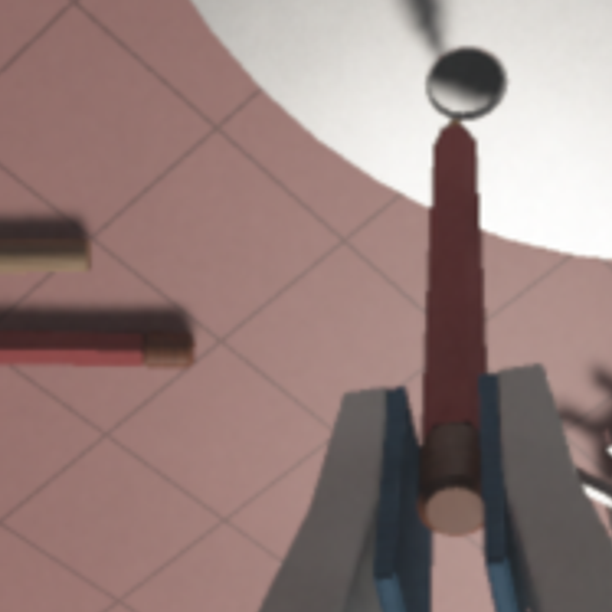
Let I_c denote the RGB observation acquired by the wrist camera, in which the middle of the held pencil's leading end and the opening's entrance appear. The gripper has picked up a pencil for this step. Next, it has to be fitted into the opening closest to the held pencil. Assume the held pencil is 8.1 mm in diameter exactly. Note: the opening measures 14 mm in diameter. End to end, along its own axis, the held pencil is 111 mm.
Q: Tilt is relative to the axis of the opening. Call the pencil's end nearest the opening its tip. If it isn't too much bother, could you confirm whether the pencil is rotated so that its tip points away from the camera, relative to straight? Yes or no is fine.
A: Yes
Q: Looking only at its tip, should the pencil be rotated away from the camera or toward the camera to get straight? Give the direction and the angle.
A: Toward the camera, 6°
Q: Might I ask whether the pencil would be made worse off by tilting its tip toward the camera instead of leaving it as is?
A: No
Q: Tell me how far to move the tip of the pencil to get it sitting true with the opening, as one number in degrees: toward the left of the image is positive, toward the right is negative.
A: 4°
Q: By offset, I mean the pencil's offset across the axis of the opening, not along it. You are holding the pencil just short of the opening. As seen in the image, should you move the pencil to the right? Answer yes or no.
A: Yes
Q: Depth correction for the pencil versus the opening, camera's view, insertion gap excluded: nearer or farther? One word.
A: nearer
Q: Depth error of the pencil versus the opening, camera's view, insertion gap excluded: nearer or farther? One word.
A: farther
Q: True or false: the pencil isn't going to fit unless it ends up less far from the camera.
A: True
